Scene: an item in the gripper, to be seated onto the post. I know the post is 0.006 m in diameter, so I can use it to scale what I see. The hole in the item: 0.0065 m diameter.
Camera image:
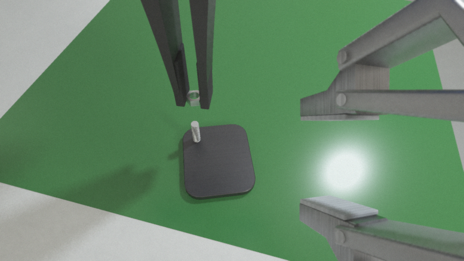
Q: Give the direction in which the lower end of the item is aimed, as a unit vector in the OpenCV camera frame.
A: [-0.03, 0.62, 0.78]
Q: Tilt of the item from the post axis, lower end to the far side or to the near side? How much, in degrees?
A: Unclear from this view: probably between 25° to the near side and 4° to the far side. I'd look again from closer, or from another side.
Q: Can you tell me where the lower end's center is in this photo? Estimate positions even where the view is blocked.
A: (194, 101)
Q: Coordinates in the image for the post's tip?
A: (194, 123)
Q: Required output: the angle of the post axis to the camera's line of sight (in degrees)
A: 37°
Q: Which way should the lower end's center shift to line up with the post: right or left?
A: Left
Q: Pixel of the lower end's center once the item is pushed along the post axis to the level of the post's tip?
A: (197, 126)
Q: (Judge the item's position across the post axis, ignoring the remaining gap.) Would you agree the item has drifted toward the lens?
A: Yes
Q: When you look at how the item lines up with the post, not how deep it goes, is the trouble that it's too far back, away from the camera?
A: No
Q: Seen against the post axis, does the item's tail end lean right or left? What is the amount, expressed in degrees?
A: Unclear from this view: probably between 5° left and 23° right. I'd look again from closer, or from another side.
